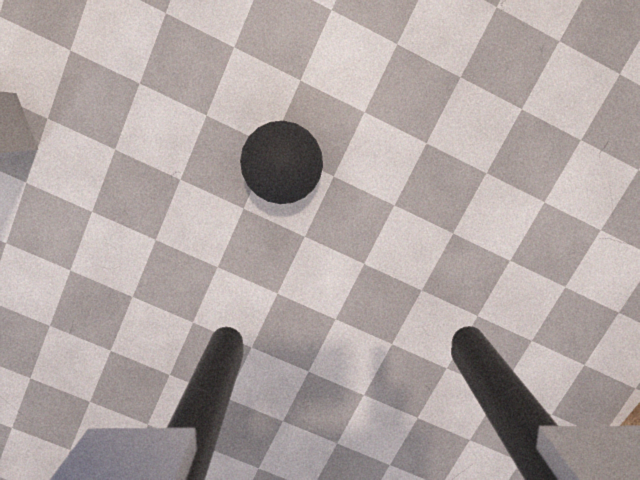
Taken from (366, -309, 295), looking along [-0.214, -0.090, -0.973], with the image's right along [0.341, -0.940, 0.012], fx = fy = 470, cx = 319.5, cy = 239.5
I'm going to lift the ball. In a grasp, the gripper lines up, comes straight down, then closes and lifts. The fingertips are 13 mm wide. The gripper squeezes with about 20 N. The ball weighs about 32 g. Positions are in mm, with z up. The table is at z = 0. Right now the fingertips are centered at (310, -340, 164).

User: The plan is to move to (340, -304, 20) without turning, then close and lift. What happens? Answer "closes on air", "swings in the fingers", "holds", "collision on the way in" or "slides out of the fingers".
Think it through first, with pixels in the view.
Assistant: Open fingertips: (237, 168) and (344, 168)
Their height above the table: 20 mm
Way in: clear.
The fingers overlap it by 27 mm from their tips.
Width at the pads: 46 mm
Once gripped, the pads press on it about 10° from head-on.
Weight: about 32 g
Center of mass: (281, 163), 3 mm horizontally from the middle of where it's gripped
The pads can hold that.
Answer: holds
